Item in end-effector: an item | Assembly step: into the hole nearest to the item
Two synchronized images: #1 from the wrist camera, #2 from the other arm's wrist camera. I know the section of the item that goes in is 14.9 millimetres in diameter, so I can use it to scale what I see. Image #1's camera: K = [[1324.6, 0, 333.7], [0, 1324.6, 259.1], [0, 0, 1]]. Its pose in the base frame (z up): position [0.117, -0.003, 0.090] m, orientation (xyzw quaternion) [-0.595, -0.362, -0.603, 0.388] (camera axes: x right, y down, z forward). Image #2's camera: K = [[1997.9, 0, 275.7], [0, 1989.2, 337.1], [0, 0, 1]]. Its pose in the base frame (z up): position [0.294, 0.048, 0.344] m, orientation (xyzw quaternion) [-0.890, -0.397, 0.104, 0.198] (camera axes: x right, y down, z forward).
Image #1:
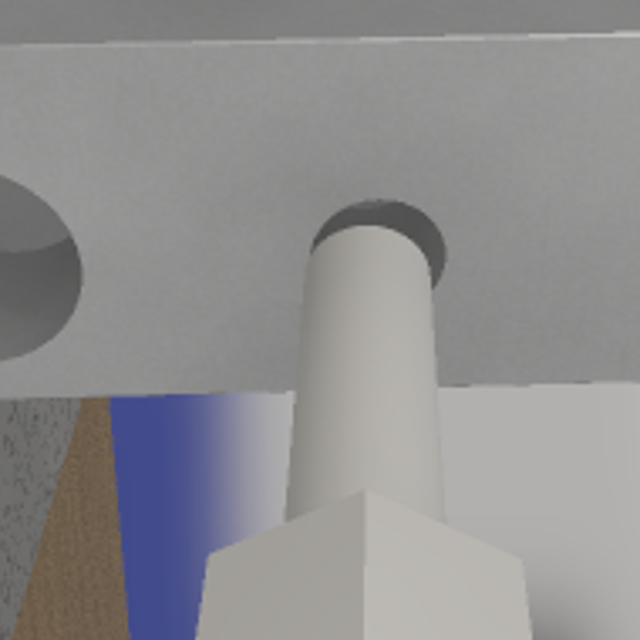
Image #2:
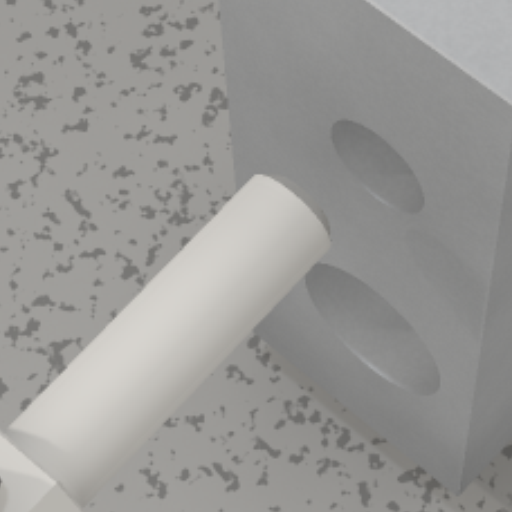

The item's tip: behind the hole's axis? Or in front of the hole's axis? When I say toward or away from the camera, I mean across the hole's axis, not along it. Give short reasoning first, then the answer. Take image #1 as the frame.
Image #1: tip at (367, 270), hole at (378, 258)
Image #2: tip at (300, 203), hole at (377, 167)
Let g be the gap along the axis, d the offset away from image #1's camera, and s the offset to the right in image #1
s ≈ -1.5 mm
In image #1 it looks 1.2 mm out along the axis: 0.53 g + 0.85 d + 0.01 s = 1.2
In image #2 it looks 11.2 mm out along the axis: 0.92 g - 0.18 d - 0.35 s = 11.2
Solving: g = 10.6 mm, d = -5.2 mm
=> in front
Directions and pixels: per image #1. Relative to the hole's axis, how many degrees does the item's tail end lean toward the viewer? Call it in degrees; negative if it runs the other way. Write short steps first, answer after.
If it were straight, the item would be seen about 33° from end-on
It's seen about 33° from end-on
Its tail end leans 33 - 33 = 0°
=> 0
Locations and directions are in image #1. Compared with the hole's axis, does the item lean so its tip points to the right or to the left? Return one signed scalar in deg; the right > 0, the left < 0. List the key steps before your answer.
Tip at (367, 270)
50 mm back along its center line: (364, 582)
If it were straight, that would be at (401, 579)
The difference has a component of 37.1 px to the left
At about 11.49 px/mm, that's 37.1 / 11.49 = 3.2 mm
Its tail end leans asin(3.2 / 50) = 4° that way, so its tip points to the right
=> 4
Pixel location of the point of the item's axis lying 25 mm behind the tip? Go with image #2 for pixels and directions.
(180, 327)
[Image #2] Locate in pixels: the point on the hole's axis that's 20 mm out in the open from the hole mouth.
(281, 261)
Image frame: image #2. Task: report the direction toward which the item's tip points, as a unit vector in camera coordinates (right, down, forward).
[0.66, -0.71, 0.25]
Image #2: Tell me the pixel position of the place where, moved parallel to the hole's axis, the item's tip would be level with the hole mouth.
(350, 154)
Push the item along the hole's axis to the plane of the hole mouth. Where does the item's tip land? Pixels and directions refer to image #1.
(362, 225)
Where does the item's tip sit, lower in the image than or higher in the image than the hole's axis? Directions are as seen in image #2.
higher
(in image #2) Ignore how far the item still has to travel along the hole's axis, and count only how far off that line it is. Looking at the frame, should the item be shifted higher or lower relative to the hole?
Lower
